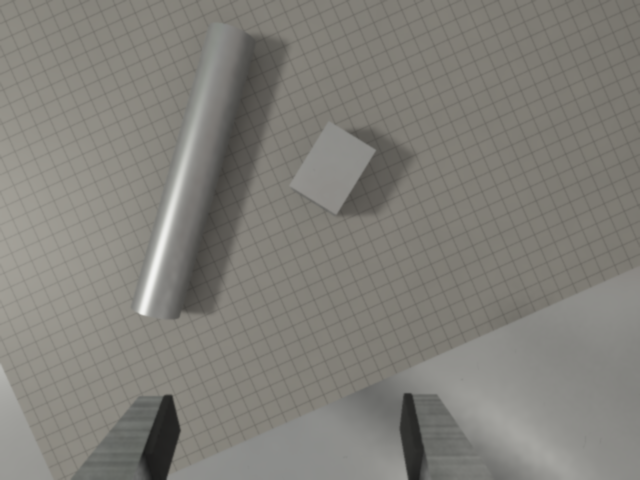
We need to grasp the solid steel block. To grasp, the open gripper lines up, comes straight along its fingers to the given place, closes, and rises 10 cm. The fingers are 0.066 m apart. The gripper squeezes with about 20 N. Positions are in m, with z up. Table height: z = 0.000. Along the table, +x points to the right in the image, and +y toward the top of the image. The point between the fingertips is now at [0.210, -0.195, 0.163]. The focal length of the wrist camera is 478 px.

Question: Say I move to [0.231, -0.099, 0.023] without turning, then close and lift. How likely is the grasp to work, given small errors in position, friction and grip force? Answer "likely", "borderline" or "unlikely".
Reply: borderline

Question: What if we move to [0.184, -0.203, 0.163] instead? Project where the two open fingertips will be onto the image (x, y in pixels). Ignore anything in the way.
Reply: [88, 440] and [311, 438]

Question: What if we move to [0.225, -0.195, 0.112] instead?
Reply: [253, 364] and [417, 363]

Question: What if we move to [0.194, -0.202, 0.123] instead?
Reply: [168, 391] and [342, 390]

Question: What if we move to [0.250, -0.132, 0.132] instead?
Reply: [314, 204] and [499, 203]

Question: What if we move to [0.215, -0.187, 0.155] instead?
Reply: [202, 377] and [414, 376]

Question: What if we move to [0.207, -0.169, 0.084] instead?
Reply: [222, 292] and [365, 291]

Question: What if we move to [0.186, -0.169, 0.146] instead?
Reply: [119, 314] and [320, 313]

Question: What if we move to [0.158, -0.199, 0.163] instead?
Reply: [1, 427] and [224, 426]
